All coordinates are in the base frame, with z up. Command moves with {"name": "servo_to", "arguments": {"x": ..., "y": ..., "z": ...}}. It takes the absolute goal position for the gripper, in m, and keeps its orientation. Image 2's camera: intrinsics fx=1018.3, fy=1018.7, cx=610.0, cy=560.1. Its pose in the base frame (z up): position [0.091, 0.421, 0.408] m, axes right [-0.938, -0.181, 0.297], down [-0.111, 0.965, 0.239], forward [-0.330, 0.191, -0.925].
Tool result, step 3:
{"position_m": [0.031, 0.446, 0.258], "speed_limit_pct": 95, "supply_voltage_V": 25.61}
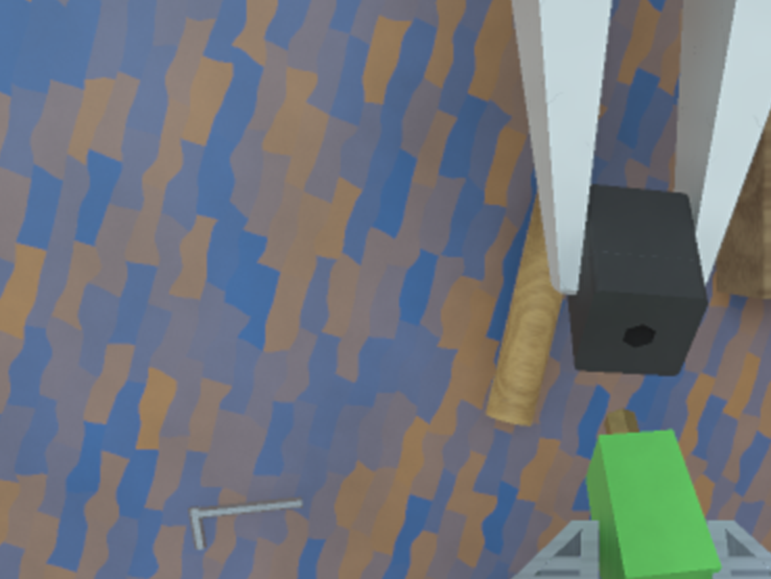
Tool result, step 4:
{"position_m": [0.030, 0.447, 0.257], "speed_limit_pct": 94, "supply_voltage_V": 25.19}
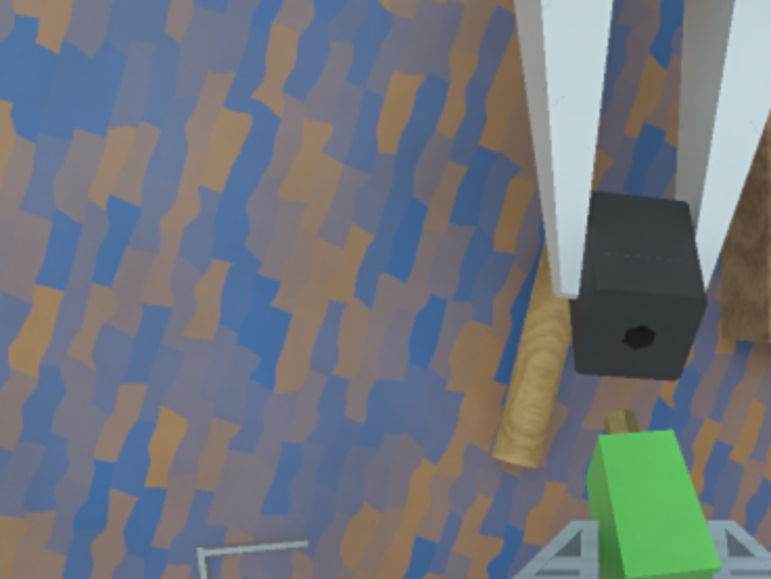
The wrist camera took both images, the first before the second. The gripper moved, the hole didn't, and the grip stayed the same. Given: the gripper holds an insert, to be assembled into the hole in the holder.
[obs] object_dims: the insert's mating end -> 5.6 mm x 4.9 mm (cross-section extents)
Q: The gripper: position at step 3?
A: [0.031, 0.446, 0.258]

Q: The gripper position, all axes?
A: [0.030, 0.447, 0.257]

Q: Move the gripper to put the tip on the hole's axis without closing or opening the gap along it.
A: {"name": "servo_to", "arguments": {"x": 0.028, "y": 0.441, "z": 0.262}}

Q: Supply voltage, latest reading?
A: 25.19 V
